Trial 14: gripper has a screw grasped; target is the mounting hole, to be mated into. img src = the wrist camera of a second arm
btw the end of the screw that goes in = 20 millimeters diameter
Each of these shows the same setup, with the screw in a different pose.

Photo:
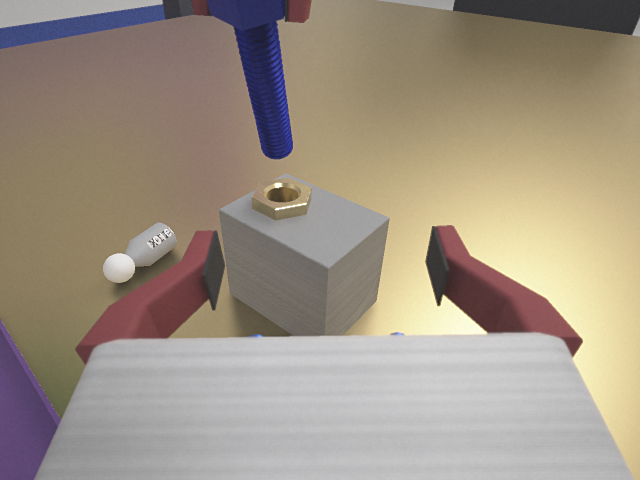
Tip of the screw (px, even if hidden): [277, 147]
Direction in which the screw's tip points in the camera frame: [0.04, 0.48, 0.87]

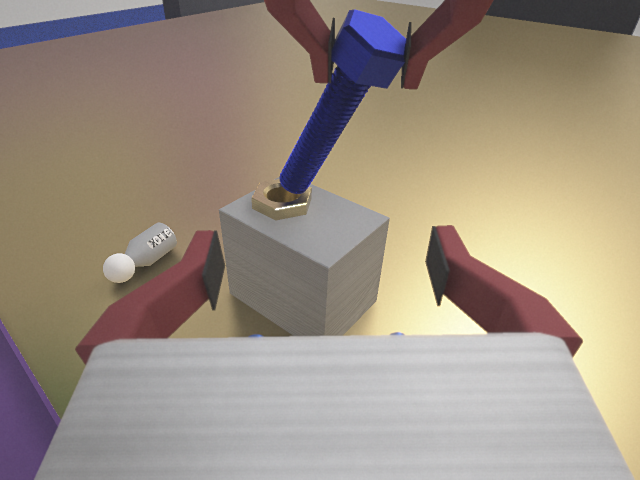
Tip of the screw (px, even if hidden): [293, 182]
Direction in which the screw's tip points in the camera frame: [-0.40, 0.52, 0.76]

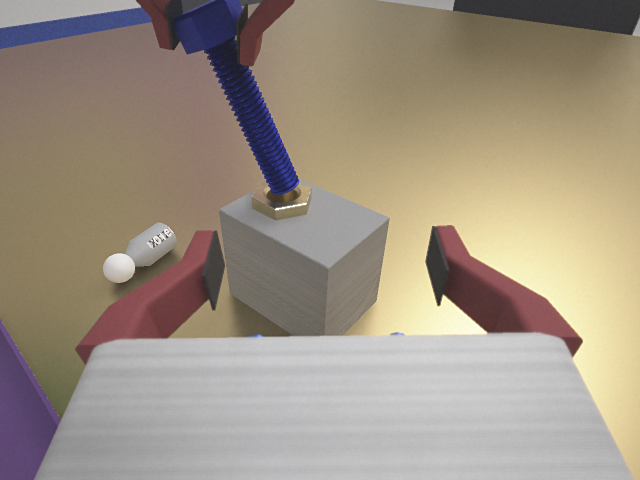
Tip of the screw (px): [285, 186]
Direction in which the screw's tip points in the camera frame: [0.34, 0.77, 0.54]

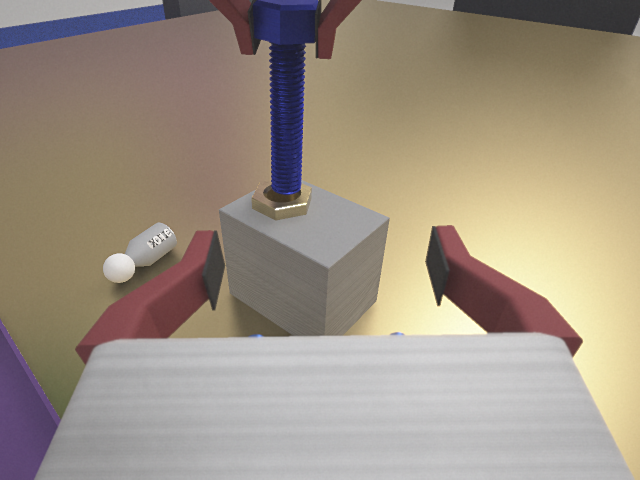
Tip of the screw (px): [286, 187]
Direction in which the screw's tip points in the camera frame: [-0.05, 0.79, 0.61]
